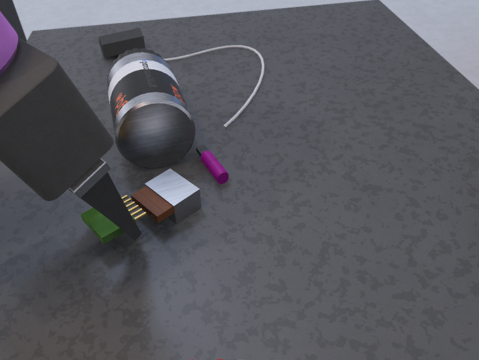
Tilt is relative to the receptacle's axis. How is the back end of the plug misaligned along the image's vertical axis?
Tilted up

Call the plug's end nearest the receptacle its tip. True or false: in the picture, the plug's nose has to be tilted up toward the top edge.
True

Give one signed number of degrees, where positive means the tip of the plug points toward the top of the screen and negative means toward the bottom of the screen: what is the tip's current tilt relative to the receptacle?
-3

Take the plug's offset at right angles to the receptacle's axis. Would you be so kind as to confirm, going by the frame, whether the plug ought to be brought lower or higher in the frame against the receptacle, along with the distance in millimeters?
Lower, 5.9 mm

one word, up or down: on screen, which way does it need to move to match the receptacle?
down

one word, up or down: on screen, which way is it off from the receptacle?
up

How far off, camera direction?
3.7 mm too far from the camera.

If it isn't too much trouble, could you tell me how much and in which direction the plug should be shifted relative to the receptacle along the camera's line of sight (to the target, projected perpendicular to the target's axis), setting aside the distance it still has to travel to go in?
3.7 mm toward the camera

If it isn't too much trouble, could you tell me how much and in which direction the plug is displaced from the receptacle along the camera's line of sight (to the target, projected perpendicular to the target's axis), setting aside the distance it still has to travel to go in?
3.7 mm away from the camera
